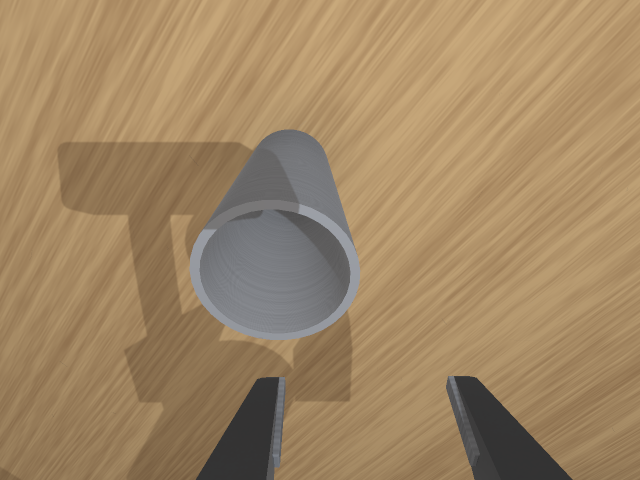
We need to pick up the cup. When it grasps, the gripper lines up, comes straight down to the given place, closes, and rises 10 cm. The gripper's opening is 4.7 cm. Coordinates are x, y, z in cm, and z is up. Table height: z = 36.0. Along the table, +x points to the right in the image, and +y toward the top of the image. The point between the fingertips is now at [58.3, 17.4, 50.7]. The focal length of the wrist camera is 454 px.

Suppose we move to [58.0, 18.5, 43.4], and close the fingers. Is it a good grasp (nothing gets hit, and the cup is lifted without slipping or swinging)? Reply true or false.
true
